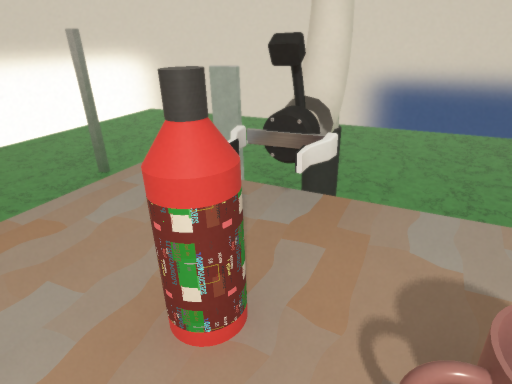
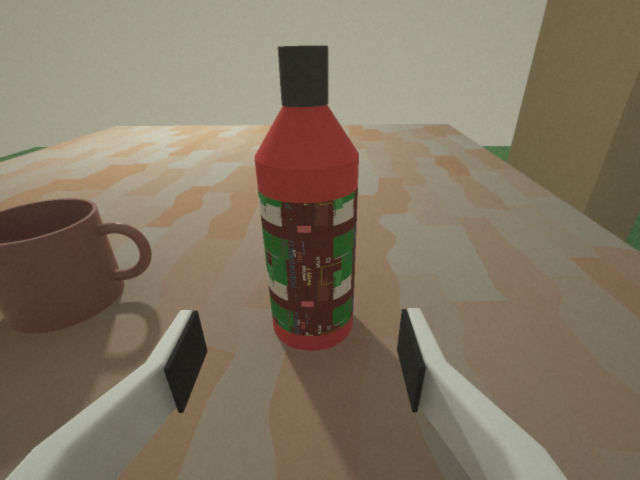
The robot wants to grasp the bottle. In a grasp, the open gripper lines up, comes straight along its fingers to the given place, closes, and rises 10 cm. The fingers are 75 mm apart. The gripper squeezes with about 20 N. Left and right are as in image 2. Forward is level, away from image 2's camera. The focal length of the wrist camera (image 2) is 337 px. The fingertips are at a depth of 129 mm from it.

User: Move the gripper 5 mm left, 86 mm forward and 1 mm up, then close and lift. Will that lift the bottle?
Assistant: No

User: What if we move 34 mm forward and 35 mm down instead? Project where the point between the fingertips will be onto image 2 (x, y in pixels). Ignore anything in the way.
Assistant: [307, 334]

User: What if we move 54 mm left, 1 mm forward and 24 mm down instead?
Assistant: [174, 373]

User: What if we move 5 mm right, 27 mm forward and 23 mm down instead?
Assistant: [315, 326]

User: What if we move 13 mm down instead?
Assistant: [302, 354]

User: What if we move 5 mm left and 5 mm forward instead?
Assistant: [288, 321]

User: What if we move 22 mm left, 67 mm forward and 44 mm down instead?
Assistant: [274, 306]

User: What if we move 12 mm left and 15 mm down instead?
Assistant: [272, 358]

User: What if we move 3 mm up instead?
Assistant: [300, 324]
